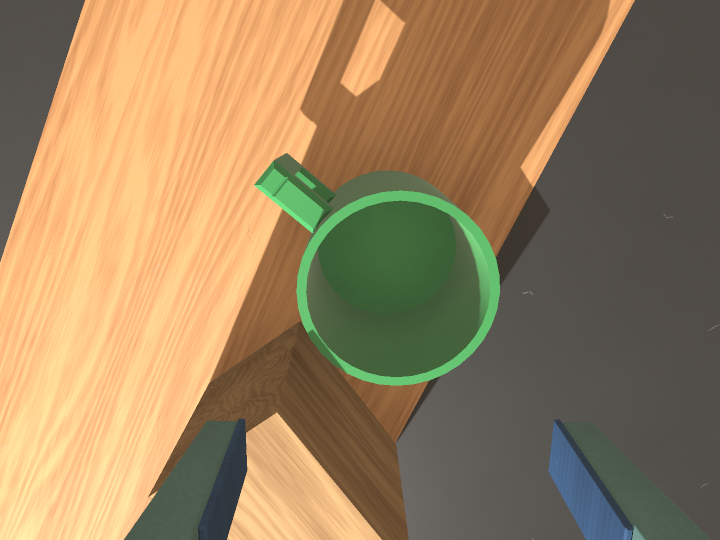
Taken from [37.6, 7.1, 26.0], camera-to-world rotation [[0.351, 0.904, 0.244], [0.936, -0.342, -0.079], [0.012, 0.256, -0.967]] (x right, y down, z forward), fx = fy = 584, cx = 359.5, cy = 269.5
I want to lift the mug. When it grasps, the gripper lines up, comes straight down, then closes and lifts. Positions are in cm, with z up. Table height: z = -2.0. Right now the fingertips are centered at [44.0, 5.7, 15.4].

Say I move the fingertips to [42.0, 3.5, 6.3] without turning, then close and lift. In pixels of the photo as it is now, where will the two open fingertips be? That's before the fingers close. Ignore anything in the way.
[212, 273] and [390, 274]

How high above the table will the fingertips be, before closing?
8.3 cm

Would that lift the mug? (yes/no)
no
